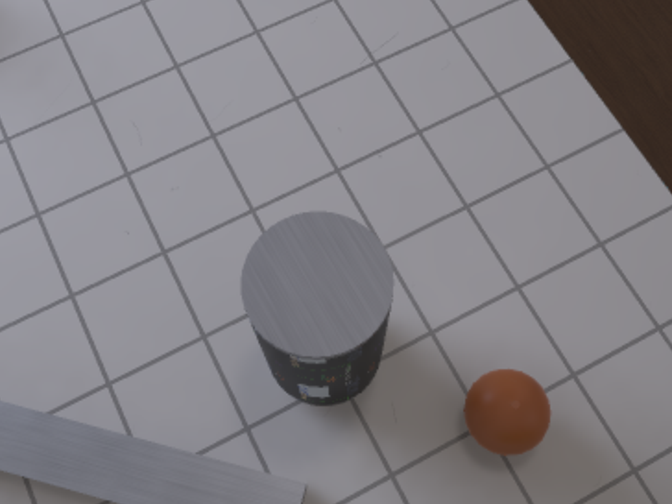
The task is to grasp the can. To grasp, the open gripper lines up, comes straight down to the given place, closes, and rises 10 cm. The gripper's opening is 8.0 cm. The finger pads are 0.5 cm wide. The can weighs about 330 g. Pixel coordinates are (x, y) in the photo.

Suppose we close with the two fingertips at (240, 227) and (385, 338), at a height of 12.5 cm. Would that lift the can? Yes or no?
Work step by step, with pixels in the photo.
Way in: clear.
Between the pads: nothing. They close 0.3 cm short of it.
Answer: No
